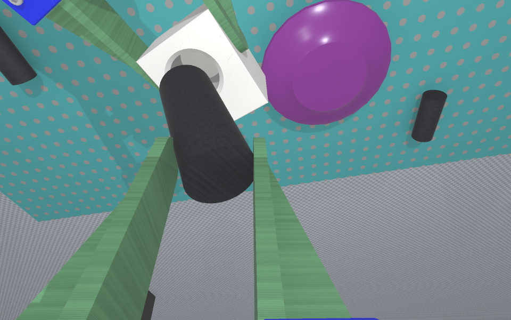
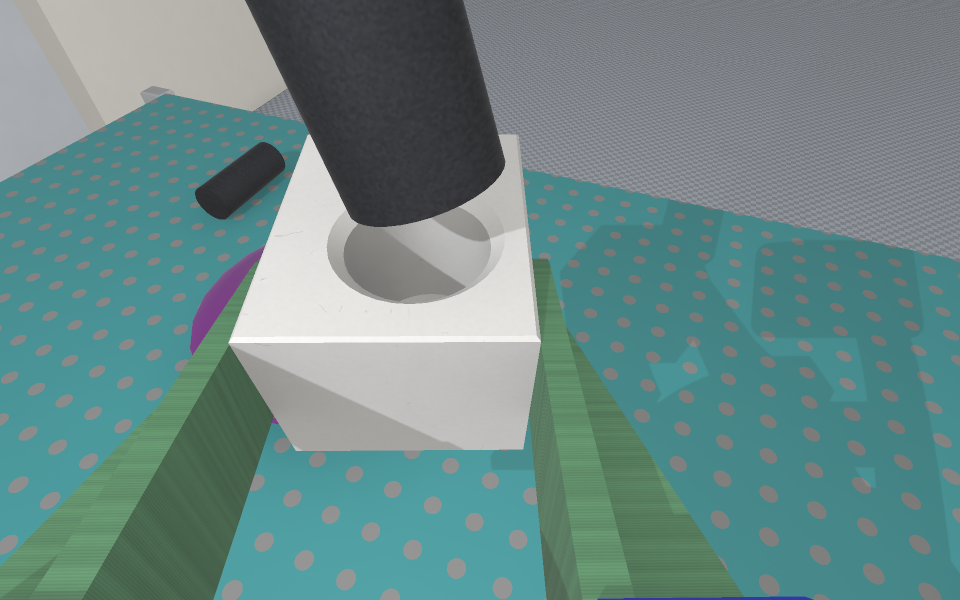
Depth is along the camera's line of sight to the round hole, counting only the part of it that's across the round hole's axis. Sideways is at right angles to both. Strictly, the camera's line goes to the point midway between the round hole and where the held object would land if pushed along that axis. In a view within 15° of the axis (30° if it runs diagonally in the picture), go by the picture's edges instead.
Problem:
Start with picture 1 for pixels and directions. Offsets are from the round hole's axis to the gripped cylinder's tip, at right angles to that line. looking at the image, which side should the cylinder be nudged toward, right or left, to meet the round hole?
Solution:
right

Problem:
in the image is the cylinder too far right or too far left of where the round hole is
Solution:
too far left

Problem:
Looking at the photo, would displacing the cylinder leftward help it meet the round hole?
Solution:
No

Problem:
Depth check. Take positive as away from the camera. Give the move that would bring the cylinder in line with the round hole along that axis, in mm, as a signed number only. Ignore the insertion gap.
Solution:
-2

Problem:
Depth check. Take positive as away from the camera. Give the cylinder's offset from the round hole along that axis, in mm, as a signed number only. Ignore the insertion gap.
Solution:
+2

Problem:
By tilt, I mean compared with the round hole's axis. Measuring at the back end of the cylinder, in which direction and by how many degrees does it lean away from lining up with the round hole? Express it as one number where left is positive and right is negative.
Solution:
-18.9°

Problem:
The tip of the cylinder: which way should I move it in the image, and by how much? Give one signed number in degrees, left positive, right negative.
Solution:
-18.9°
